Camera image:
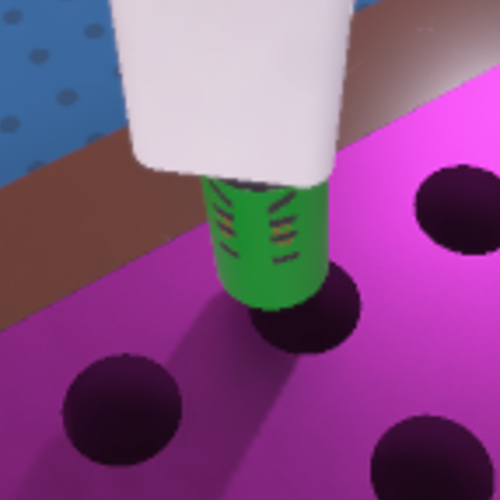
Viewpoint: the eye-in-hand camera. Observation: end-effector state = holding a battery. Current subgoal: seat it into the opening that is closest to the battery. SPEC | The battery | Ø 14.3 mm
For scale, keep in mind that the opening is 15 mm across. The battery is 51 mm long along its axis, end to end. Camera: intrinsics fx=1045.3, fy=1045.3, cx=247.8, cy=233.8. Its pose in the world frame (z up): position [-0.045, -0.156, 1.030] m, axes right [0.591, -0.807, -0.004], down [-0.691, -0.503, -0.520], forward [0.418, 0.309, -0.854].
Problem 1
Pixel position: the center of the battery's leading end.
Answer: (272, 261)
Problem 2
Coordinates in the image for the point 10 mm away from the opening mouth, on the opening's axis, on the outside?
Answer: (307, 265)
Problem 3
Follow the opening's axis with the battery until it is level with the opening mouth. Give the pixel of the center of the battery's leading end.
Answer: (271, 290)
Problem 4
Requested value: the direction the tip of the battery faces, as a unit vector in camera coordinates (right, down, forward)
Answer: [0.07, 0.56, 0.83]
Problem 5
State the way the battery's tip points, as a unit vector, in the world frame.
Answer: [0.00, -0.08, -1.00]
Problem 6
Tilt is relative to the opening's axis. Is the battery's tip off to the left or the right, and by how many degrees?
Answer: The right, 4°
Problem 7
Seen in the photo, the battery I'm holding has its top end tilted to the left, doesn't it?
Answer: Yes
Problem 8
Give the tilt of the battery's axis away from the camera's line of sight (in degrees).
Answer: 33 deg
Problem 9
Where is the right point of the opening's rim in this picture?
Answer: (361, 307)
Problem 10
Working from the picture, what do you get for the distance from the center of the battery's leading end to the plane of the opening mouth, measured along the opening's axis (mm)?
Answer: 8 mm
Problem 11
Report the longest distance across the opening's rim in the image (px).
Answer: 114 px
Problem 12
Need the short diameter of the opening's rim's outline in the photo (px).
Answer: 100 px
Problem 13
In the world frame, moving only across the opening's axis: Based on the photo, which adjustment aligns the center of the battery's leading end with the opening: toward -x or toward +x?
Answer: +x
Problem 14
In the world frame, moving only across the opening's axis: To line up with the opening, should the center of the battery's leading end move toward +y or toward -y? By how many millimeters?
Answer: -y, 5 mm
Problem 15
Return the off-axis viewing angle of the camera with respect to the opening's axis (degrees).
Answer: 28 deg
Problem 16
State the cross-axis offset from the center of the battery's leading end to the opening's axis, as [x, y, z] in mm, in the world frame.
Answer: [0.9, -4.6, 0.0]
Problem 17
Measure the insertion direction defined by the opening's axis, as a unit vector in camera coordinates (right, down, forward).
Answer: [0.00, 0.52, 0.85]
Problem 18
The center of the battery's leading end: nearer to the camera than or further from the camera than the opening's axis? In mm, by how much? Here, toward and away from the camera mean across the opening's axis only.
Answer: Further, 2 mm
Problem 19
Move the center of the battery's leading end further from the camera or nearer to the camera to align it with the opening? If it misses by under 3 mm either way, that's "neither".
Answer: neither
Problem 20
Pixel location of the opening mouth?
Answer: (304, 303)
